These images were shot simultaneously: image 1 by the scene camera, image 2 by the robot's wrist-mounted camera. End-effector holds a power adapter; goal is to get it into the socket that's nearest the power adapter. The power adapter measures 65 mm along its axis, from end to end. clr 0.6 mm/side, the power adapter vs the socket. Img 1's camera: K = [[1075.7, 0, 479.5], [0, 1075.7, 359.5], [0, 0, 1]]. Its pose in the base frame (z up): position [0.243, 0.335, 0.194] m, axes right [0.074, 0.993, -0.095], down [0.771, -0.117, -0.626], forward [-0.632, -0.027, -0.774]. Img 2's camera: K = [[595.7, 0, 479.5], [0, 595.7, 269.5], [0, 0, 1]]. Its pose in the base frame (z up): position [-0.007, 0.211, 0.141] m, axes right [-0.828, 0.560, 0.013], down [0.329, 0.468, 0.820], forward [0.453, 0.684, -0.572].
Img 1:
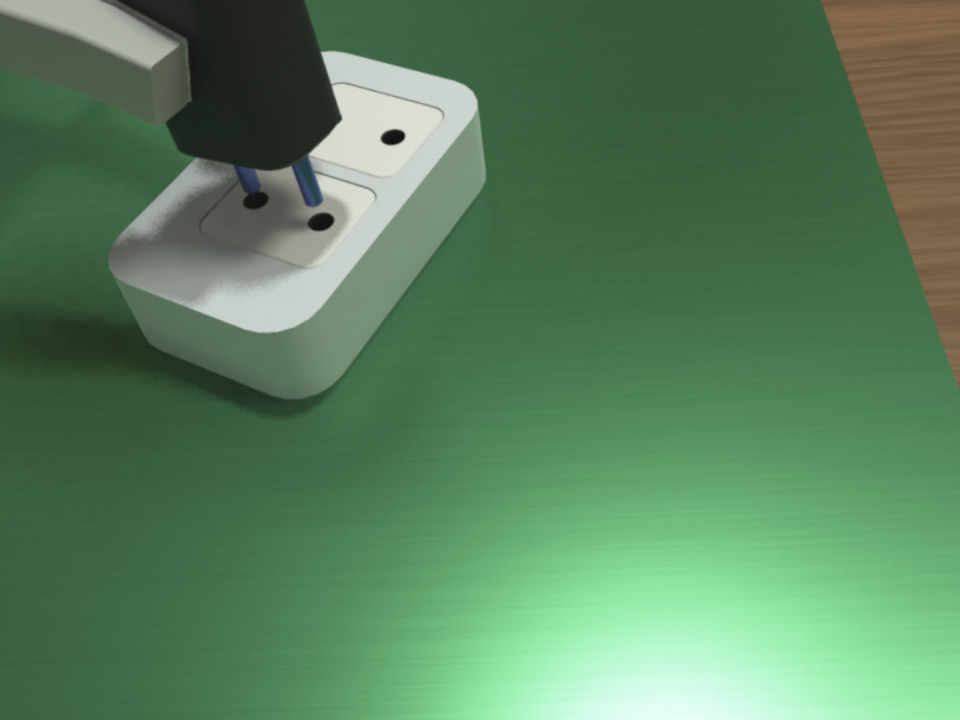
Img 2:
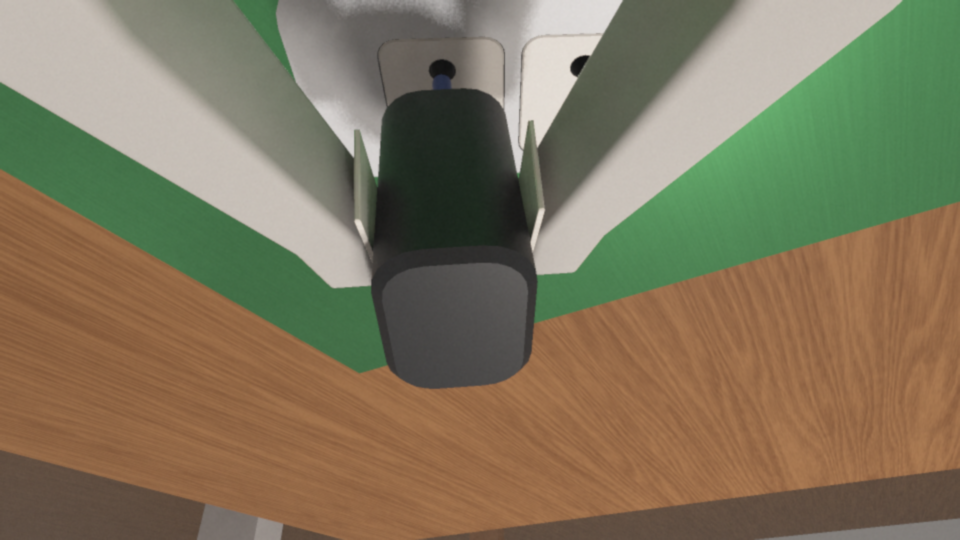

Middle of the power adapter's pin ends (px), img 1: (283, 196)
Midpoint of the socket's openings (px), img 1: (287, 211)
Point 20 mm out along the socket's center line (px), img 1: (266, 144)
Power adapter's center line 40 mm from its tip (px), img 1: (223, 38)
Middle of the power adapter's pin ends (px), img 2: (444, 118)
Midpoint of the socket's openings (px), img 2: (445, 103)
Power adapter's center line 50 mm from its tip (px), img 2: (453, 269)
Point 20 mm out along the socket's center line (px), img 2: (443, 162)
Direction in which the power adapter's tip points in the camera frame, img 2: [-0.08, -0.73, 0.68]
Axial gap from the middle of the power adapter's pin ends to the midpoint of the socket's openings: 5.0 mm
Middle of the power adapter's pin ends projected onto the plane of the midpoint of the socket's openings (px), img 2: (444, 104)
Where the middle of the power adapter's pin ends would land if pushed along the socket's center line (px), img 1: (288, 212)
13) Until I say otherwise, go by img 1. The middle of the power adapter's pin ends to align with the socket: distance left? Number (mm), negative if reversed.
0.0
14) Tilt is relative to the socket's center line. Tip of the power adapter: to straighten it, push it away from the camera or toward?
Away
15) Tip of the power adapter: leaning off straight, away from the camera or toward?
Toward
